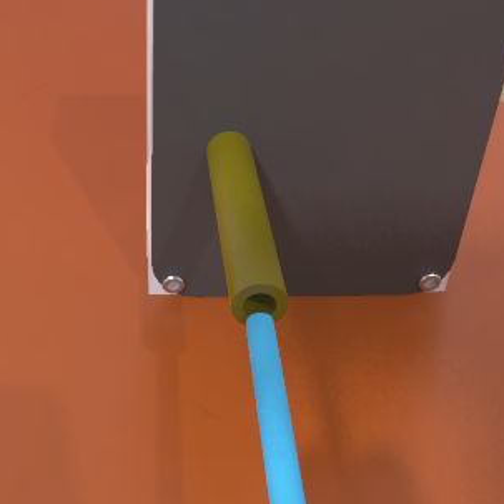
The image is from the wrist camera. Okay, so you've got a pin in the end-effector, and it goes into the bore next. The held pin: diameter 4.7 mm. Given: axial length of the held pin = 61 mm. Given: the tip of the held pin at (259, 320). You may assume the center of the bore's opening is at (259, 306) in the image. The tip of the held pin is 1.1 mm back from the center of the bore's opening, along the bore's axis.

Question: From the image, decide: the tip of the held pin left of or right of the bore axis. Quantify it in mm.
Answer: Left, 1 mm
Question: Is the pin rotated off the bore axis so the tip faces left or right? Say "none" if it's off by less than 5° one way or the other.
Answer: none
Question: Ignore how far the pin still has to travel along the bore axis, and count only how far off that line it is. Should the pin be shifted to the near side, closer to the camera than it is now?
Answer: Yes
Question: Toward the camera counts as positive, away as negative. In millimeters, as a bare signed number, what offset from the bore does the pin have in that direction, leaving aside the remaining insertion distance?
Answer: -2
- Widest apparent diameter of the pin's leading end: 21 px
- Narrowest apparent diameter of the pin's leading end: 15 px
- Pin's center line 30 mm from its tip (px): (282, 470)
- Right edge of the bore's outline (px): (276, 303)
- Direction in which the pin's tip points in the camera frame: [0.00, -0.56, 0.83]
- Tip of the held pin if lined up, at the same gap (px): (260, 310)
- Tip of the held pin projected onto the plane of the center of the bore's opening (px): (258, 316)
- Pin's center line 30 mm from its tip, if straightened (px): (288, 470)
